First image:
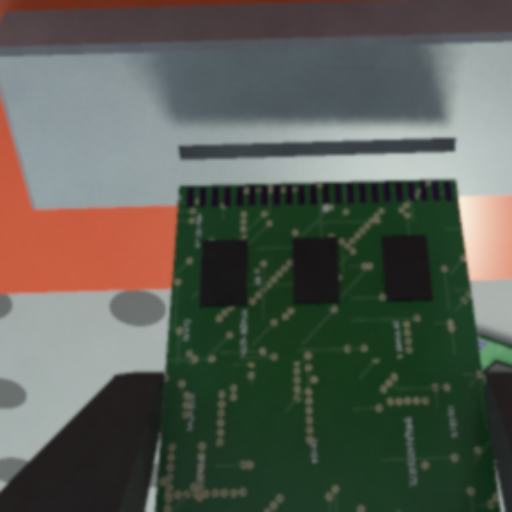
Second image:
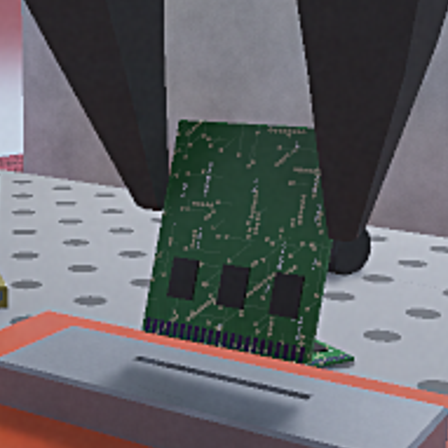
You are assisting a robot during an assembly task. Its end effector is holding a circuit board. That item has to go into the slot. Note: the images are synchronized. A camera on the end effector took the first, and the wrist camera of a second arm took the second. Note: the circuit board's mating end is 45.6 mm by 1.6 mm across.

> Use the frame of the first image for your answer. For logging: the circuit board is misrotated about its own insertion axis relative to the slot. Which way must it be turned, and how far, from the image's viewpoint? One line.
counterclockwise 1.5 degrees
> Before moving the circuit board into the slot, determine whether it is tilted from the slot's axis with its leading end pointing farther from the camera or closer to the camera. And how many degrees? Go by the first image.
closer, 18.8 degrees
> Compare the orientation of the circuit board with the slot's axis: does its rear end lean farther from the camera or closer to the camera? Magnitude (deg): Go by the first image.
farther, 18.8 degrees
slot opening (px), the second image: (218, 376)
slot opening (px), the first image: (317, 148)
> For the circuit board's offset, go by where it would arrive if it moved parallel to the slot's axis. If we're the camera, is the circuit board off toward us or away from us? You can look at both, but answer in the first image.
away from us
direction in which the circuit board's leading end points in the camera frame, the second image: [-0.18, 0.98, -0.02]
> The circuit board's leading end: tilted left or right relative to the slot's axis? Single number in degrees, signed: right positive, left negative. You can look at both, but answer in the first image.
-0.9
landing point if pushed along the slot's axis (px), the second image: (220, 375)
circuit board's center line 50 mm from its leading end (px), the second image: (257, 145)
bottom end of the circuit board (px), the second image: (221, 347)
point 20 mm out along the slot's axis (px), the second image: (221, 297)
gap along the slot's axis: 7.1 mm
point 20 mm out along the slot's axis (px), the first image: (318, 239)
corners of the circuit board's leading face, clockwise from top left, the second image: (142, 331), (145, 332), (309, 365), (306, 365)
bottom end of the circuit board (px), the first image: (318, 183)
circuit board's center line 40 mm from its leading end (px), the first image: (326, 451)
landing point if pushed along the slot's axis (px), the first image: (317, 154)
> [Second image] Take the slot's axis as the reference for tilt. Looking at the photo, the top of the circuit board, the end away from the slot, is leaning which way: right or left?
right
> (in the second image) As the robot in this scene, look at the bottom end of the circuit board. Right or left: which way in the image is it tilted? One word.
left
